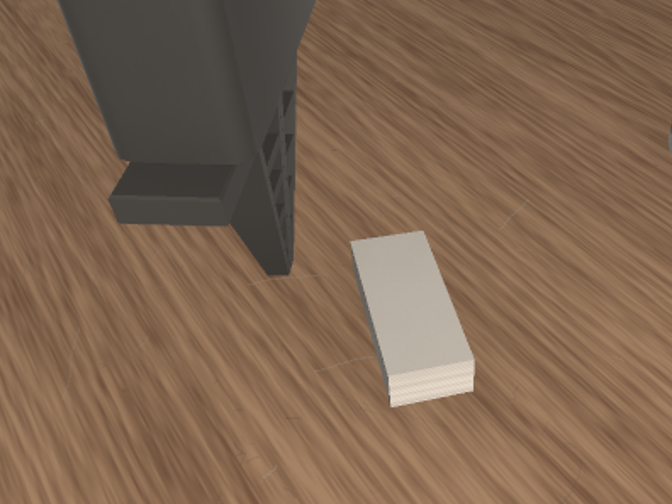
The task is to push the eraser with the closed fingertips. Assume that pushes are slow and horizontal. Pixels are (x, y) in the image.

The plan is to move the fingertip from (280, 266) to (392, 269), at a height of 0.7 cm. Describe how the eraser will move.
It slides, and turns clockwise by about 20° (seen from above).

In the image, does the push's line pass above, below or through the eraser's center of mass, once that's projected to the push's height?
Above it

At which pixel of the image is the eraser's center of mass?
(408, 312)

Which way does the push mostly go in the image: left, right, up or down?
right
